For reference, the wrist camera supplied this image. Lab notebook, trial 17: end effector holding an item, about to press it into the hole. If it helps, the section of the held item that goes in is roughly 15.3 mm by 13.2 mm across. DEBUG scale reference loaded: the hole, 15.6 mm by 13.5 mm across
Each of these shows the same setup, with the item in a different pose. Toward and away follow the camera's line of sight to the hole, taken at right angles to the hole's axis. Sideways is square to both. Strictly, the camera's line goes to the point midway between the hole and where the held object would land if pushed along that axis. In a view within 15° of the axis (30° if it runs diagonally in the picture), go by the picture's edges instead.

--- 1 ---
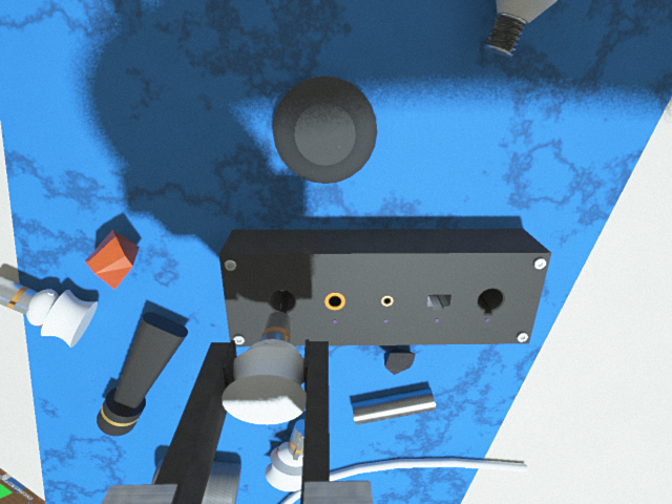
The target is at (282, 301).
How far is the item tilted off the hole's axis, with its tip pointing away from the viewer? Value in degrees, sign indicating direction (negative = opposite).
0

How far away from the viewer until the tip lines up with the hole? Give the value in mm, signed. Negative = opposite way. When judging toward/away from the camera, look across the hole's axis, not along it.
0.0

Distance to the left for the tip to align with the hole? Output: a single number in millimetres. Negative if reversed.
0.0

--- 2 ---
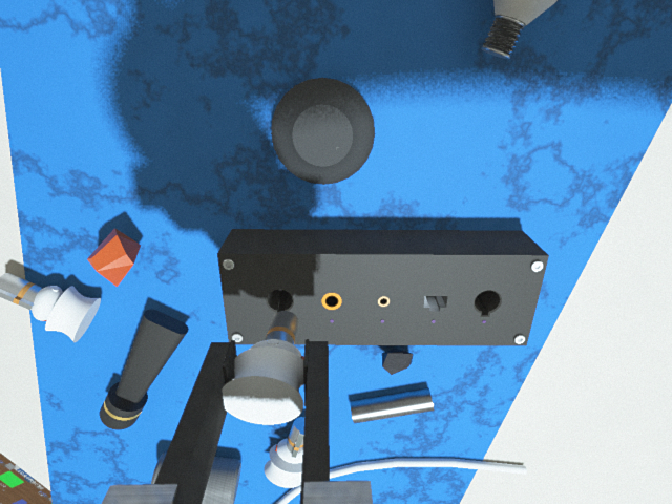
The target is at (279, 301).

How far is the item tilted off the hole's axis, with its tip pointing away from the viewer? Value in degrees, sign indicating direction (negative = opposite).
-2

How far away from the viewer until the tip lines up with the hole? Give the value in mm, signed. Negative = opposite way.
2.9

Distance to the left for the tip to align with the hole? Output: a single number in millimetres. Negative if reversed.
5.1

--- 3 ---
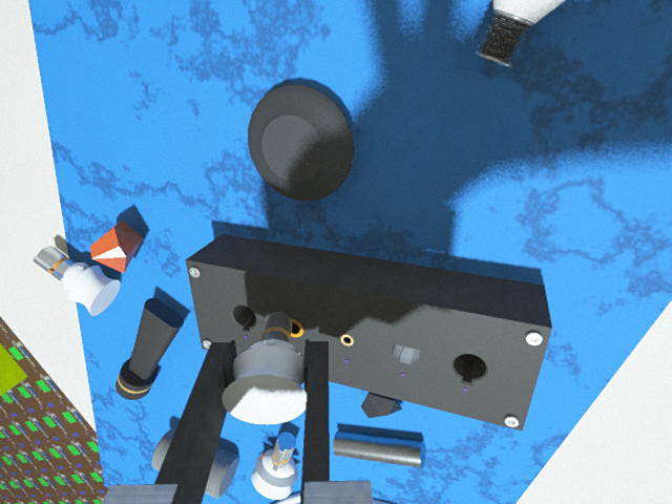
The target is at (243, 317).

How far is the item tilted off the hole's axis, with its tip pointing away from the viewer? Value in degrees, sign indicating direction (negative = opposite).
14

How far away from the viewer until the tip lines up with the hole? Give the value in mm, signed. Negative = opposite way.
15.4

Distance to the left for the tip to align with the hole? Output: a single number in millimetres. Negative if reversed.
14.9

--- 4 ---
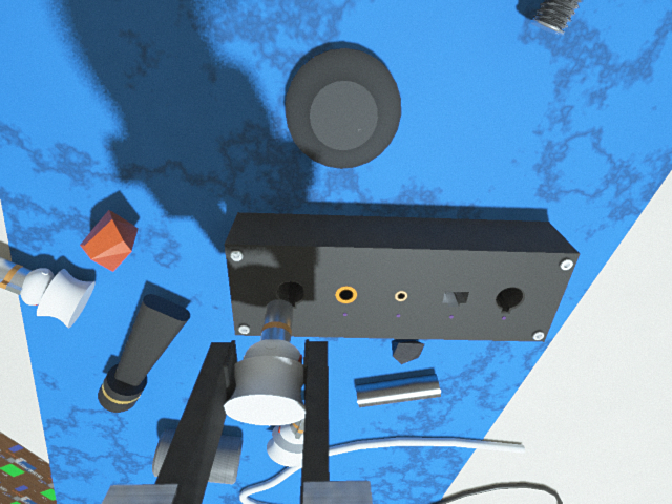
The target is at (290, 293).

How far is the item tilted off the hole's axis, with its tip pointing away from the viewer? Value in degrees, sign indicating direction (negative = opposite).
-11

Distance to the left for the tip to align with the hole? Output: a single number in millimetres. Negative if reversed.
-4.1

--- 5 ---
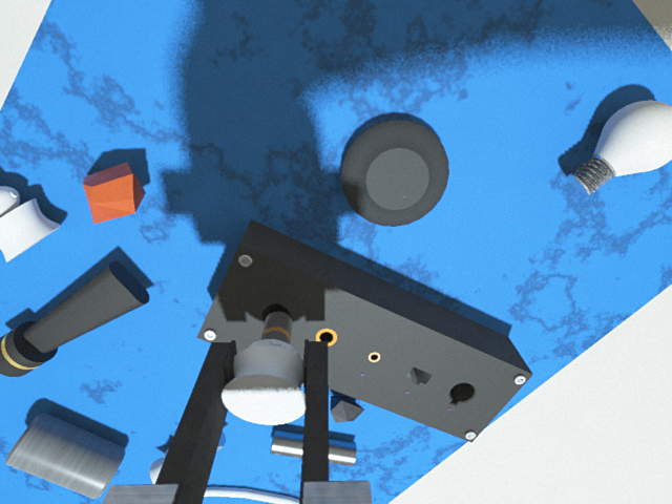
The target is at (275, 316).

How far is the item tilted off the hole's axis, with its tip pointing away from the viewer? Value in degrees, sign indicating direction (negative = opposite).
0

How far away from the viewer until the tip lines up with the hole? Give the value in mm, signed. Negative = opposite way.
-1.6

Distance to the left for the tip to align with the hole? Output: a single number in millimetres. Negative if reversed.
1.9

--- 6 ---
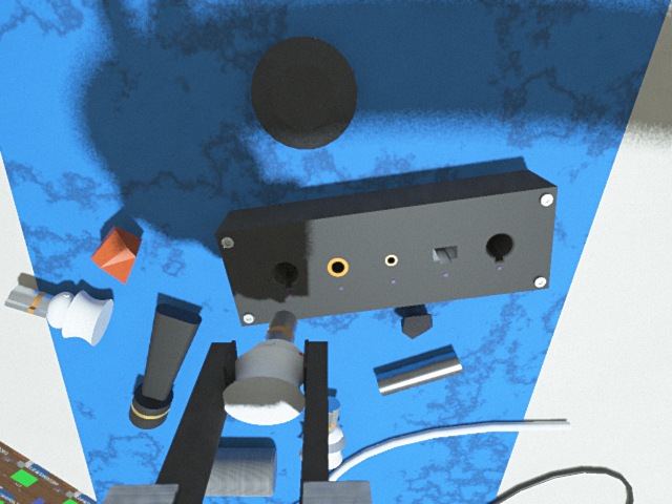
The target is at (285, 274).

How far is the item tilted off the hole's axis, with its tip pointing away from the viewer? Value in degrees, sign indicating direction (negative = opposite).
-2

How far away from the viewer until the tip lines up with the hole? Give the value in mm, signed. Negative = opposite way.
-12.8

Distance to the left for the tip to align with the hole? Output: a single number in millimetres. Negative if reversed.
4.0

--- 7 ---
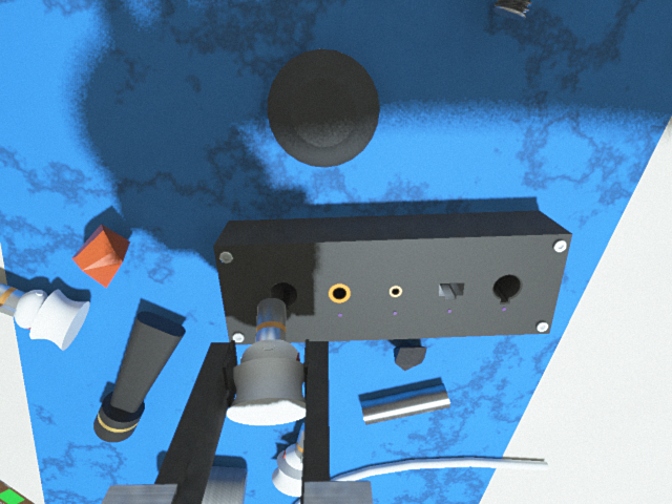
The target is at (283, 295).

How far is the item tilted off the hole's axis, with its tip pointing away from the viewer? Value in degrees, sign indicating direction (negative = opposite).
-20

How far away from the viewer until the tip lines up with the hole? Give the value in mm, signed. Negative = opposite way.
-1.3

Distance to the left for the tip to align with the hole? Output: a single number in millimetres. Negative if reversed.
-4.4

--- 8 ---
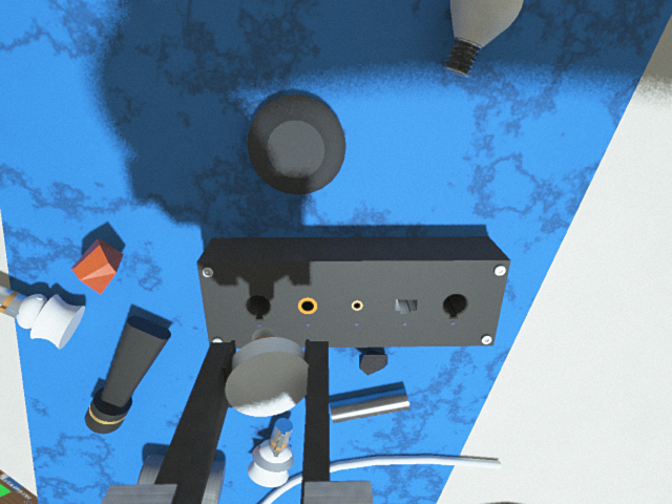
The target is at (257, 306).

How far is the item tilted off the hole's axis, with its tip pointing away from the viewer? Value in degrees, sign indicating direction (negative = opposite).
20

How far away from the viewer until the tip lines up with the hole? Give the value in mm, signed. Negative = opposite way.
2.5

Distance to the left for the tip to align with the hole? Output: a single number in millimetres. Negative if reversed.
7.5
